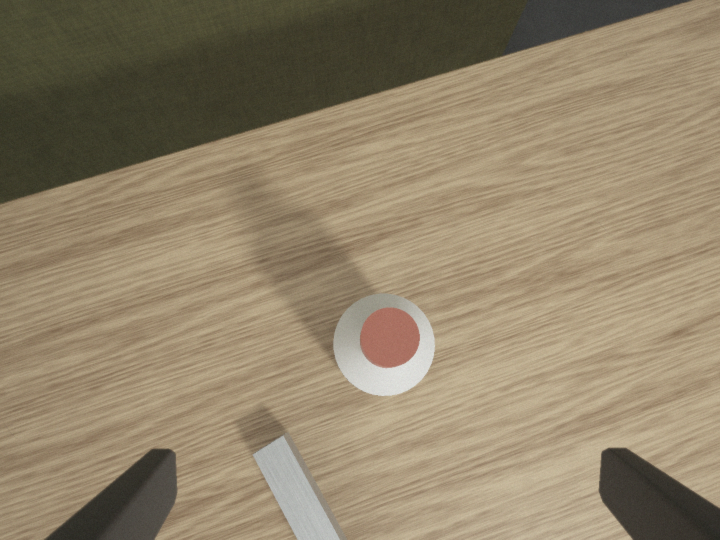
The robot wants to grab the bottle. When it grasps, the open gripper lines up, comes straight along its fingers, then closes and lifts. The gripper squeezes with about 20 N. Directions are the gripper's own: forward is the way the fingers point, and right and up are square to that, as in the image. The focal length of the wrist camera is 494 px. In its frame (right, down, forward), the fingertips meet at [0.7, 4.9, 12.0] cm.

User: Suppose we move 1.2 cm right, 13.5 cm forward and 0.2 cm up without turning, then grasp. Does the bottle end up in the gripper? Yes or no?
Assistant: Yes
